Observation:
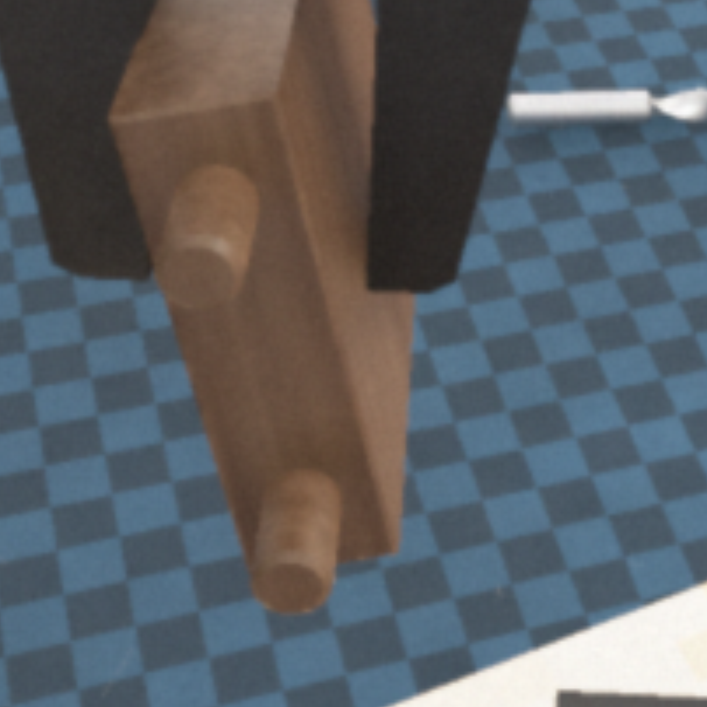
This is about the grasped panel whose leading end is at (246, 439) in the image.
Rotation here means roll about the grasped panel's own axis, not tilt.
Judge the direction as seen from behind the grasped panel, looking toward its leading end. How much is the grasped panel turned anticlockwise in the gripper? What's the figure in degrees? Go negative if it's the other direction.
-14.2
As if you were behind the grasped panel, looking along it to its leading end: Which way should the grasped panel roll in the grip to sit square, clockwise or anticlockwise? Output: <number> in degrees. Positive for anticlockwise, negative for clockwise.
14.2
